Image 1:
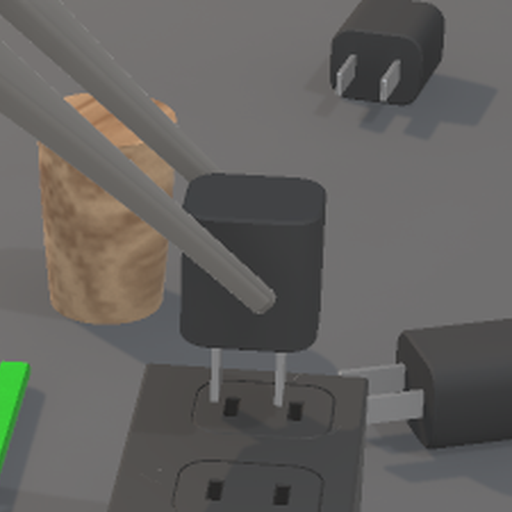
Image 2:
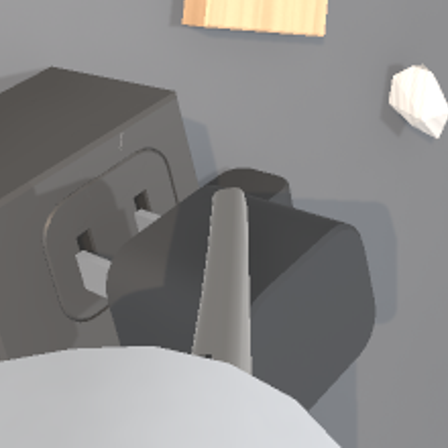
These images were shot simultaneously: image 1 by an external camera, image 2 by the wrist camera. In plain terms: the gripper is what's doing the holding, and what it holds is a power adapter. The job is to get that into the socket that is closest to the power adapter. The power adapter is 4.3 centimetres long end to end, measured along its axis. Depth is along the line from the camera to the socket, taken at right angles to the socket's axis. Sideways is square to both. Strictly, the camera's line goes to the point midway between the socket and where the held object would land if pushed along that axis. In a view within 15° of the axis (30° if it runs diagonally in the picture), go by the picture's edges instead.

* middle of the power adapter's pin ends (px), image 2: [112, 247]
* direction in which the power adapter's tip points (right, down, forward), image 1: [0.00, 0.83, 0.56]
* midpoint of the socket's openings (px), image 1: [263, 408]
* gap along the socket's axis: 2.4 mm
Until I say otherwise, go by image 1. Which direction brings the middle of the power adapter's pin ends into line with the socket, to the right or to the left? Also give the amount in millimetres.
right, 3.3 mm
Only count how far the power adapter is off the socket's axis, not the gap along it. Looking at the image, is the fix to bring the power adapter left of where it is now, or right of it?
The fix is to bring it right.
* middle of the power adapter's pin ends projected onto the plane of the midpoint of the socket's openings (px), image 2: [103, 243]
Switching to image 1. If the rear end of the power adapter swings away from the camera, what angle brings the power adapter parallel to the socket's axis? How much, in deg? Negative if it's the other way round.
0
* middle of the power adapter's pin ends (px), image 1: [247, 397]
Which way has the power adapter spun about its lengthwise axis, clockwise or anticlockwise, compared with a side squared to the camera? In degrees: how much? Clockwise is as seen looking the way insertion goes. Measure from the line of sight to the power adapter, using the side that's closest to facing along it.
clockwise, 4°
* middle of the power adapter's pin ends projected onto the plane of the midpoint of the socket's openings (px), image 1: [247, 408]
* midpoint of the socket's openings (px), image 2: [117, 232]
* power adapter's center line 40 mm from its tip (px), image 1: [254, 212]
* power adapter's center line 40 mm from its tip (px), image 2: [297, 320]
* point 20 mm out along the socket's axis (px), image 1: [267, 318]
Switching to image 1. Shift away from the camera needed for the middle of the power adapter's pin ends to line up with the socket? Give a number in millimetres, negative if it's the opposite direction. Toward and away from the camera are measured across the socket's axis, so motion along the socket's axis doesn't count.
-0.1
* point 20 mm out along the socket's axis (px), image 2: [199, 263]
